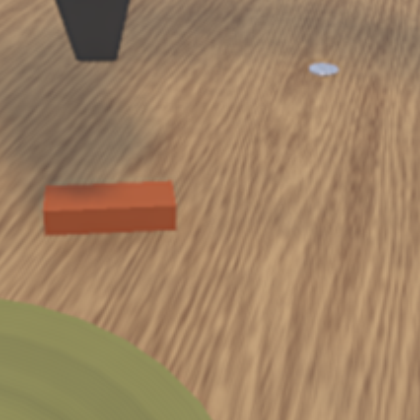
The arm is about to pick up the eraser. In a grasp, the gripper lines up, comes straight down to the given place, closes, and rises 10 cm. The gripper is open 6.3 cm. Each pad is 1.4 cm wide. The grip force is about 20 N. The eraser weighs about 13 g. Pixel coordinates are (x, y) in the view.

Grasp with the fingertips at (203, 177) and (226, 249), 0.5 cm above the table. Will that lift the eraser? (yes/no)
no
